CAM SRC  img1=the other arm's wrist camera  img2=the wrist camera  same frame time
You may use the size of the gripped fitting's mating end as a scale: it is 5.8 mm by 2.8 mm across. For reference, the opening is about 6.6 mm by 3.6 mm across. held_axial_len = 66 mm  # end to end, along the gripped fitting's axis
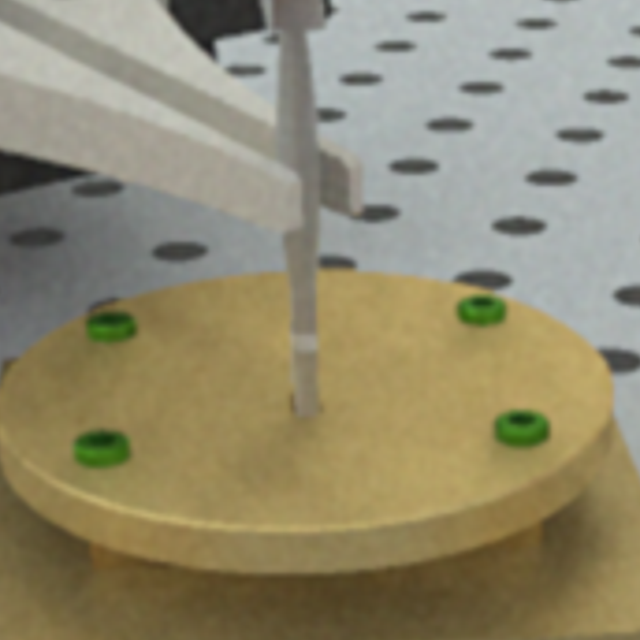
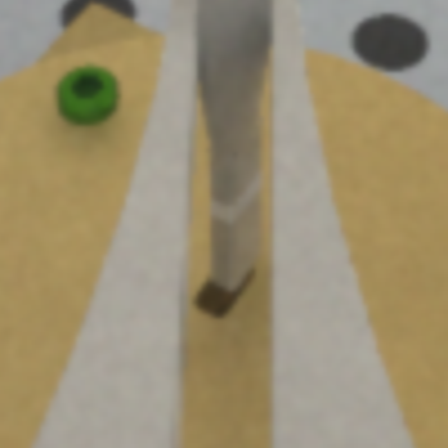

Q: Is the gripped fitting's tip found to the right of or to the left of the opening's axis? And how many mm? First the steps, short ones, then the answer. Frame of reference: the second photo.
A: Lower end at (236, 264), opening at (224, 286)
Gap along the axis ≈ 0.6 mm
Pushed straight in, it lands at (236, 269)
Its miss has a component of 12.3 px to the right
Scale that way ≈ 10.72 px/mm
Offset = 12.3 / 10.72 = 1.1 mm
Final answer: Right, 1.1 mm
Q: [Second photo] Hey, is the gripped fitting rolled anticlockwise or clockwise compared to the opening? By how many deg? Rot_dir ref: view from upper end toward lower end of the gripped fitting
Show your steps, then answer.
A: Across its lower end, its midline runs from (223, 258) to (249, 271)
Matched to the opening, that would run from (224, 258) to (249, 271)
So it's rolled about 1° anticlockwise
Final answer: Anticlockwise, 1°
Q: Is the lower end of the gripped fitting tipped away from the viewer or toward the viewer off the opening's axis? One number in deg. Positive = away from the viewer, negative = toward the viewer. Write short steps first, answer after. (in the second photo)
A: Lower end at (236, 264)
30 mm back along its center line: (234, 7)
If it were straight, that would be at (234, 7)
The difference has a component of 0.0 px away from the viewer
At about 8.16 px/mm, that's 0.0 / 8.16 = 0.0 mm
Its upper end leans asin(0.0 / 30) = 0° that way
Final answer: 0
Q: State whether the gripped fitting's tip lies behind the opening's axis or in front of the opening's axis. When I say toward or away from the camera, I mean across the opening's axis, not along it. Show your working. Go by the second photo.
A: The second photo: lower end at (236, 264), opening at (224, 286)
The first photo: lower end at (306, 406), opening at (305, 403)
Let g be the gap along the axis, d the offset away from the second photo's camera, and s the offset to the right in the second photo
s ≈ 1.1 mm
In the second photo it looks 1.8 mm out along the axis: 0.66 g + 0.75 d = 1.8
In the first photo it looks -0.4 mm out along the axis: 0.91 g - 0.34 d - 0.24 s = -0.4
Solving: g = 0.6 mm, d = 1.9 mm
Final answer: Behind
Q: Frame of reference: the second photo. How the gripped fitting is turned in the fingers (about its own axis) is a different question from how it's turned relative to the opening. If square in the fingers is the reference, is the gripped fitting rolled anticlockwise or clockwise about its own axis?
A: Clockwise
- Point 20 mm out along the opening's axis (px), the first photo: (299, 243)
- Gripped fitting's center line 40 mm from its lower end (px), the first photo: (294, 68)
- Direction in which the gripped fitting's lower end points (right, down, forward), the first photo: [0.01, 0.86, 0.52]
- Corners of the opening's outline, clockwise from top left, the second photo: (227, 252), (259, 269), (221, 322), (188, 304)
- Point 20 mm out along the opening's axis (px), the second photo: (222, 118)
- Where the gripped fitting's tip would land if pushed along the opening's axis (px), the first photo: (306, 411)
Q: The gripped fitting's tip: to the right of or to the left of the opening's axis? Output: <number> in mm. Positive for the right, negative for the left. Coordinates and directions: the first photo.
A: 0.1
